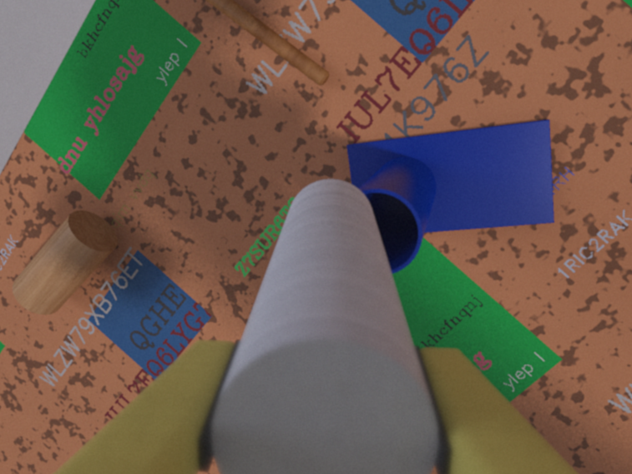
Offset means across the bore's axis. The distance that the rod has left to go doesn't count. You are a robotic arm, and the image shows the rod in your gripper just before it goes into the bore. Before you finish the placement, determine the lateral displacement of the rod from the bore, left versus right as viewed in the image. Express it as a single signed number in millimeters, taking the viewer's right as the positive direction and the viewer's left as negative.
-13.4 mm

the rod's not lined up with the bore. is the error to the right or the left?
to the left

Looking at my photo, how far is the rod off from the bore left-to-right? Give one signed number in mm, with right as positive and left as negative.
-13.4 mm

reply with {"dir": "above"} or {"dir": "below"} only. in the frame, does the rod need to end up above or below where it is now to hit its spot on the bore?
{"dir": "below"}

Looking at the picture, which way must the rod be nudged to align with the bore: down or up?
Down

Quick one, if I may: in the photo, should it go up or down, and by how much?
Down, 6.0 mm

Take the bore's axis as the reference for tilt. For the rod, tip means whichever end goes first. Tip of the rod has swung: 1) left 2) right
1

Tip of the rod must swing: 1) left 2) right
2
